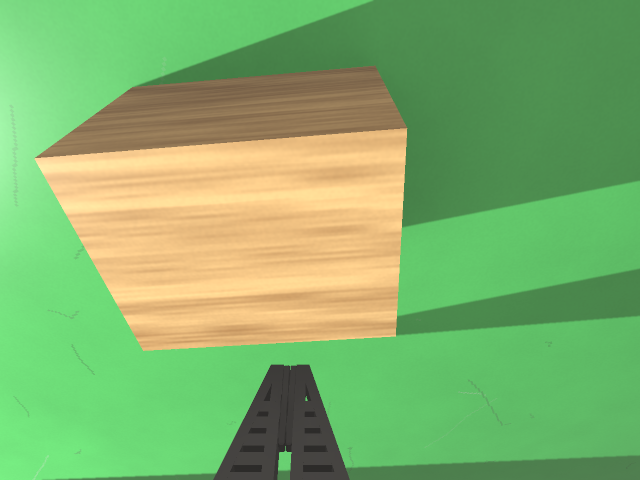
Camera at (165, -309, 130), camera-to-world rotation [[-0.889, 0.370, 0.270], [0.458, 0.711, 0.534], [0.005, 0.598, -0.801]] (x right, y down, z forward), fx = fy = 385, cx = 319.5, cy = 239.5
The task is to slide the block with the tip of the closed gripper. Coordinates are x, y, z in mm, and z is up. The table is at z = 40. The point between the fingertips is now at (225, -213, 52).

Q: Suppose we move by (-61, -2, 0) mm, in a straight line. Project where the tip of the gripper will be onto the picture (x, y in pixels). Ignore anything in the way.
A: (469, 305)

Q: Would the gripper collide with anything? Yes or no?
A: No

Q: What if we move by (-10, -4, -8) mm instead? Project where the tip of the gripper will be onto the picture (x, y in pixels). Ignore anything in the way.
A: (310, 334)

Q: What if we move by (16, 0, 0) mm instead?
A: (251, 381)
